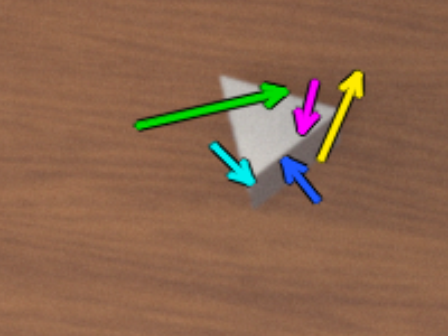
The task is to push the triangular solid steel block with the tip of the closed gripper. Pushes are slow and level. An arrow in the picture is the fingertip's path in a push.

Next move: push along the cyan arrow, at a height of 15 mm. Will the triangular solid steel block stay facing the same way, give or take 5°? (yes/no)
no
